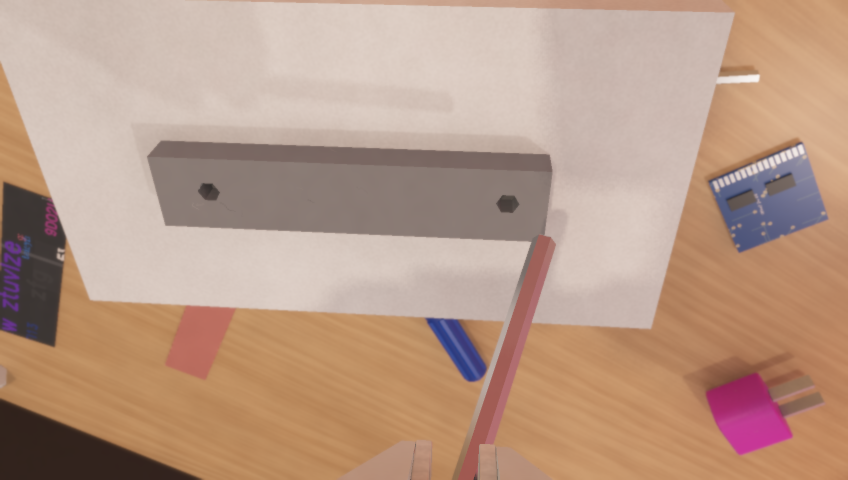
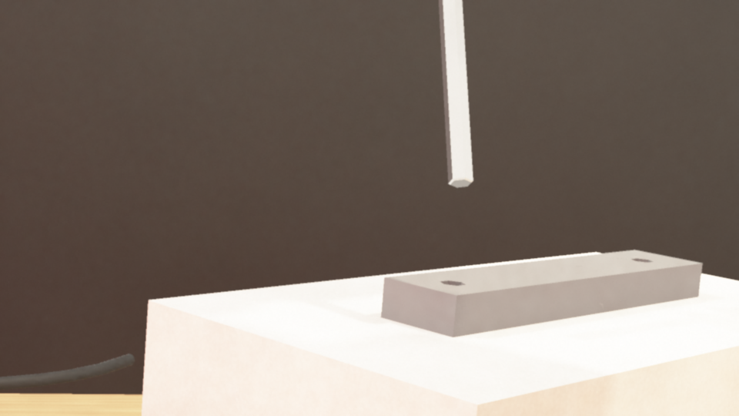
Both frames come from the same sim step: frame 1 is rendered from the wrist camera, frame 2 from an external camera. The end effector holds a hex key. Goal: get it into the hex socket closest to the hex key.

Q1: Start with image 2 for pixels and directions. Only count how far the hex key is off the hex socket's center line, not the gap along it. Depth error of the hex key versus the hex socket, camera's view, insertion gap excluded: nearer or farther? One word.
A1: nearer

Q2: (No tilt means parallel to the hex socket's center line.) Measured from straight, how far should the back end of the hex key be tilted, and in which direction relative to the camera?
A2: 29°, toward the camera

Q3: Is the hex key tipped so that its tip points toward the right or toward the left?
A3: Its tip points toward the right.
